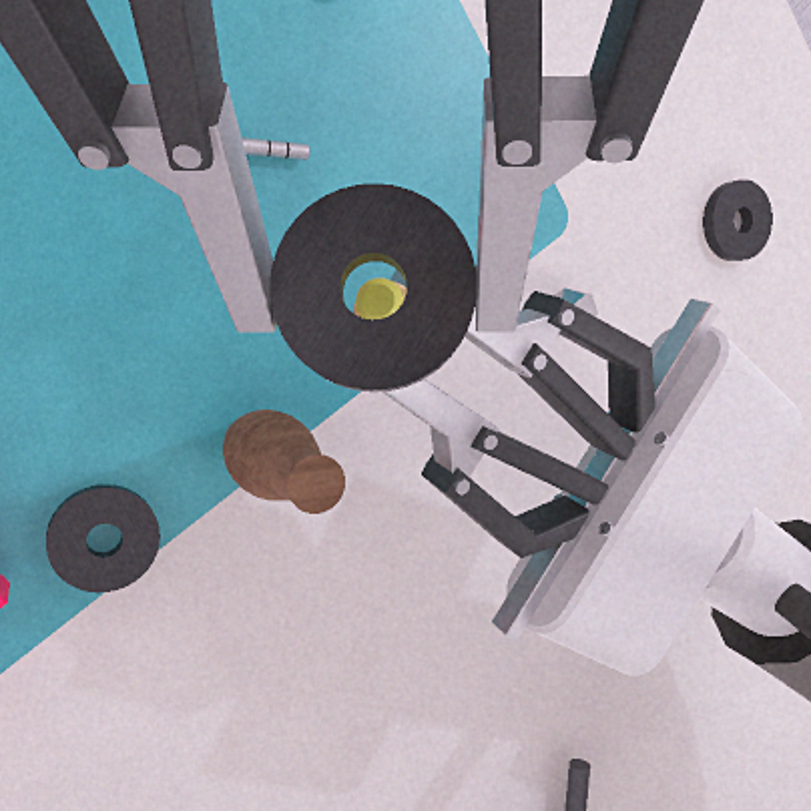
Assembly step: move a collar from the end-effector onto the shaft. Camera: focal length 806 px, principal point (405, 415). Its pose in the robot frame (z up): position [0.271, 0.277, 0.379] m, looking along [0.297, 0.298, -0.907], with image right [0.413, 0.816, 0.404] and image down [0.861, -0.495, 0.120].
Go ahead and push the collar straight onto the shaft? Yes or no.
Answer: No. Tilt the collar's tail end 2 deg left, pivoting on its leading end. Move the collar 0.9 mm left and 1.6 mm toward the top of the picture. Then guide it straight on.

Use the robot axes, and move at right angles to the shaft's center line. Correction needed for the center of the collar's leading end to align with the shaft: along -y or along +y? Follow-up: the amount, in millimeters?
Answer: 0.1 mm +y

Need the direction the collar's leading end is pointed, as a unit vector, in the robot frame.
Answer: [0.33, 0.29, -0.90]

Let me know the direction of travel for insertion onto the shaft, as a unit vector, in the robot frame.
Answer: [0.35, 0.33, -0.88]

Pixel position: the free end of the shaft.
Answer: (378, 300)

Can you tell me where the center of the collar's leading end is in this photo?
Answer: (375, 293)

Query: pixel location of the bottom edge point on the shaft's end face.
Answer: (378, 316)

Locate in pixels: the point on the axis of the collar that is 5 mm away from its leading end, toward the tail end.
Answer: (374, 288)

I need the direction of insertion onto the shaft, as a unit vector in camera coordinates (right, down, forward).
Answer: [0.06, 0.03, 1.00]

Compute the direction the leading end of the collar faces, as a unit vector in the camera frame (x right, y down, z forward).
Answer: [0.01, 0.03, 1.00]

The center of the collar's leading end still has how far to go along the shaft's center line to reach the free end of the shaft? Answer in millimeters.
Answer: Hard to tell when looking along the axis: about 4 to 24 mm. A side view would settle it.

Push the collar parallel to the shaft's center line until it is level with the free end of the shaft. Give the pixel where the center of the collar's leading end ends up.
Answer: (382, 307)
